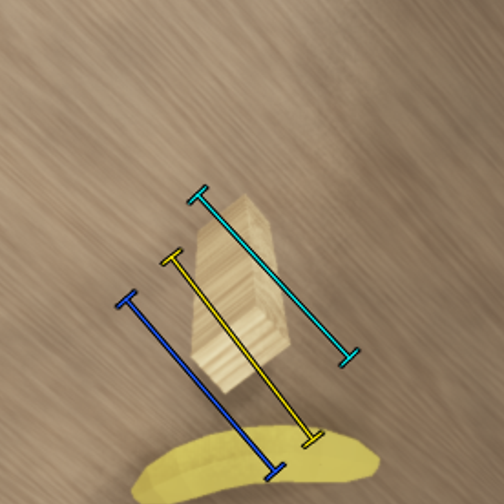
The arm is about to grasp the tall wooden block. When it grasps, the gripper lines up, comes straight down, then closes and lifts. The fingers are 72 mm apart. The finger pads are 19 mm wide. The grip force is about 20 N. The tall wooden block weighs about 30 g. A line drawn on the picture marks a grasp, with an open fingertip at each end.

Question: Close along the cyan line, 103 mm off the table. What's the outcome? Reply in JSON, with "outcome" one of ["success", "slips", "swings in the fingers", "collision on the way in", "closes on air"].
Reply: {"outcome": "success"}
